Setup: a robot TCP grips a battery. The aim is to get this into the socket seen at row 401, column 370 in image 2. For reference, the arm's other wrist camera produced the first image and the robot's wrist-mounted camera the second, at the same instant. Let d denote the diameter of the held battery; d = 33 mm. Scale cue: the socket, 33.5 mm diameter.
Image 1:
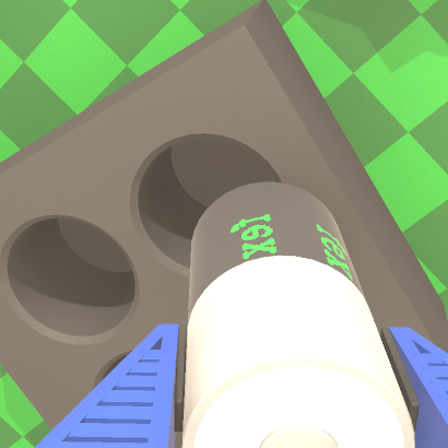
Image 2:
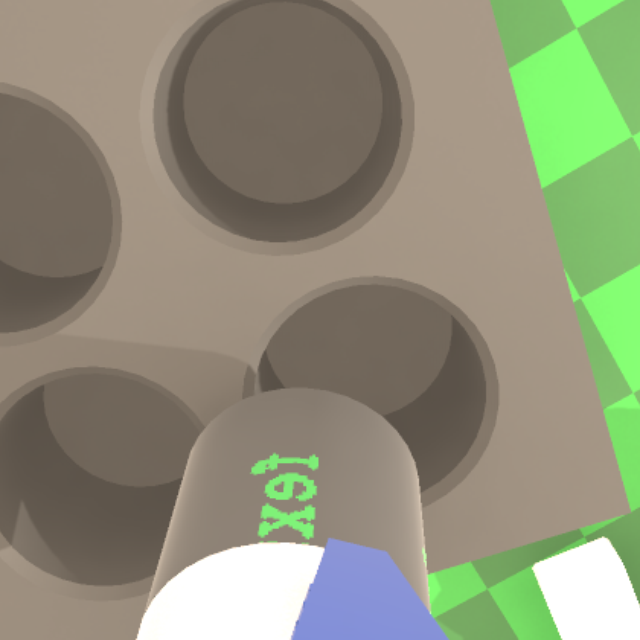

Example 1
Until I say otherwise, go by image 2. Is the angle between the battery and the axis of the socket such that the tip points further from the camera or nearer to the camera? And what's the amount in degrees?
Nearer, 10 deg
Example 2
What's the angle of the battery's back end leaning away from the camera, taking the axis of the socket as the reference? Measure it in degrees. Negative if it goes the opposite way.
10
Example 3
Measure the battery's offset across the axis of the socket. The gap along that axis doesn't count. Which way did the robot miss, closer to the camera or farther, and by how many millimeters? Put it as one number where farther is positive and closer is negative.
+10.8 mm
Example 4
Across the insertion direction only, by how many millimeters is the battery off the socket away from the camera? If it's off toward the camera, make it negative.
+10.8 mm
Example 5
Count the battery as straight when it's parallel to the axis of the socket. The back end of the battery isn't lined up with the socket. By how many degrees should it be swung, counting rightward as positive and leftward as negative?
+4°
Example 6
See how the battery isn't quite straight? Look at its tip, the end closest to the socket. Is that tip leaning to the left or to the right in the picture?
Right
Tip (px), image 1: (265, 250)
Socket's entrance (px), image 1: (207, 210)
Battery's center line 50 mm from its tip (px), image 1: (289, 401)
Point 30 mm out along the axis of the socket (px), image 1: (179, 275)
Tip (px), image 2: (301, 488)
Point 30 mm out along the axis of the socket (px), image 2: (388, 494)
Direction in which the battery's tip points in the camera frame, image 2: [0.03, -0.39, 0.92]
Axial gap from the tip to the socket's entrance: 3.8 mm
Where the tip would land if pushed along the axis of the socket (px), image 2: (301, 477)
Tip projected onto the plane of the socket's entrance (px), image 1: (267, 242)
